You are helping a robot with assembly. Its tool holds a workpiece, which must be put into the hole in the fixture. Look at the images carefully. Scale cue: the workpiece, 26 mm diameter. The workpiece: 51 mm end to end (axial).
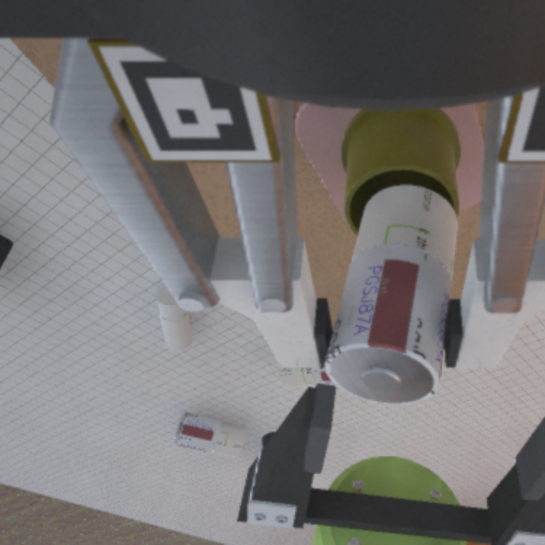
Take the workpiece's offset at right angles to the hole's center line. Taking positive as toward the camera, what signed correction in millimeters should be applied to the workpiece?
+2 mm
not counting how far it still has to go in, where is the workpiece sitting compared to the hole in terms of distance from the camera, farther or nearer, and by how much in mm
farther, 2 mm
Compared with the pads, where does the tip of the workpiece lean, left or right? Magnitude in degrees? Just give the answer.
8.5 degrees right
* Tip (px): x=410, y=222
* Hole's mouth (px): x=401, y=212
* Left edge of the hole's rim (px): x=349, y=213
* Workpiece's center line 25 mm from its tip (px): x=397, y=291
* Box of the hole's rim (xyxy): [349, 169, 453, 248]
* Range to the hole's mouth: 15.4 cm
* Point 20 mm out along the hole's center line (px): x=402, y=266
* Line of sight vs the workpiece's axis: 43.7 degrees
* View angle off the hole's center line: 42.4 degrees
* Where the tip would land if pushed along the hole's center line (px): x=410, y=217
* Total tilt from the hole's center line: 8.5 degrees
